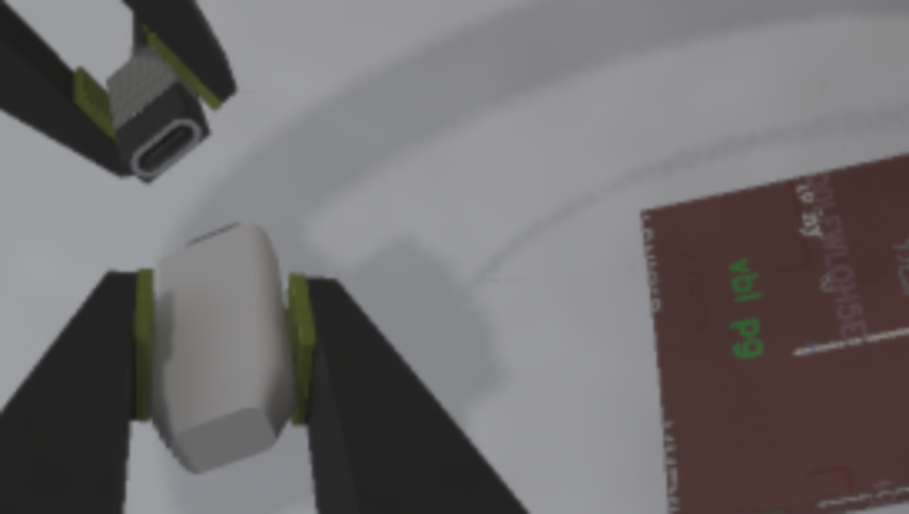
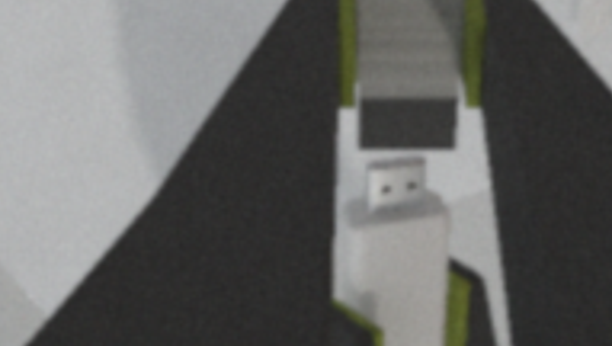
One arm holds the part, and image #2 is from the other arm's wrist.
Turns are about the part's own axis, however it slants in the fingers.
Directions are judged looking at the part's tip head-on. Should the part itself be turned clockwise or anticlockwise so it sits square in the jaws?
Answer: anticlockwise
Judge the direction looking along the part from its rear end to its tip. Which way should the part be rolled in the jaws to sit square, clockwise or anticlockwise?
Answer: clockwise
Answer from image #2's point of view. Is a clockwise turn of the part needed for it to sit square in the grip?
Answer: no
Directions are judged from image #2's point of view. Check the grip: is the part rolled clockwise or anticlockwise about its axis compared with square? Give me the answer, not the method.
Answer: clockwise
